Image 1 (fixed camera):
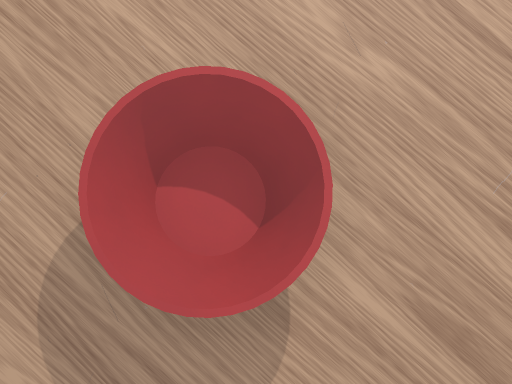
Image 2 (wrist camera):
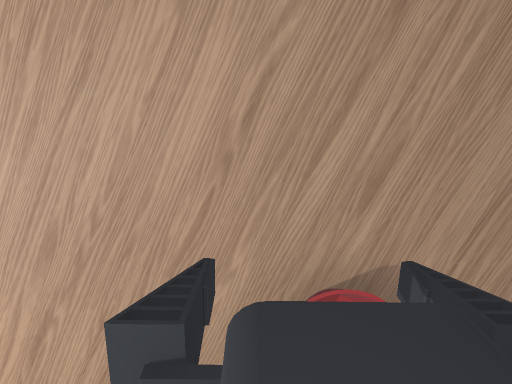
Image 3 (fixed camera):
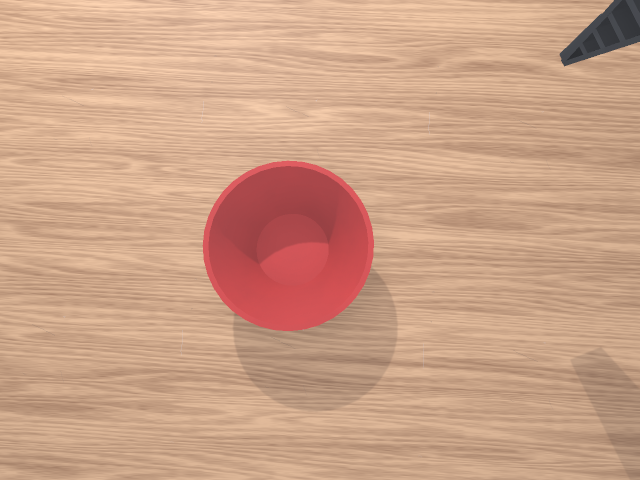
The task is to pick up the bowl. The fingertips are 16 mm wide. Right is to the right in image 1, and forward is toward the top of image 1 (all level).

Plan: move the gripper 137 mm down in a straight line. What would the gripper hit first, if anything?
Nothing
